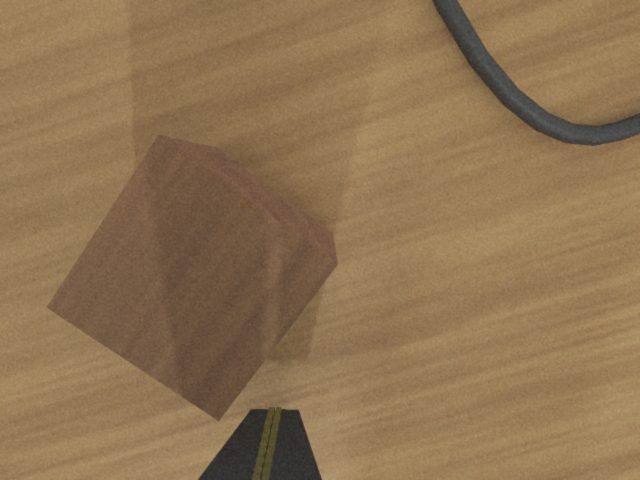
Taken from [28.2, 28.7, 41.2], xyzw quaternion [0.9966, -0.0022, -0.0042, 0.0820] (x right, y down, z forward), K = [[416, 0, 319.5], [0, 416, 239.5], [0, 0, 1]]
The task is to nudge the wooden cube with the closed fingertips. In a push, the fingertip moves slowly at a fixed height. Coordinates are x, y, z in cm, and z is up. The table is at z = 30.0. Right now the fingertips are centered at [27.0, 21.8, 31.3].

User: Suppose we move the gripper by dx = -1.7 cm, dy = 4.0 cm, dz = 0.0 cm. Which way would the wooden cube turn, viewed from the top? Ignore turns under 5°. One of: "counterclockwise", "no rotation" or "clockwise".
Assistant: clockwise
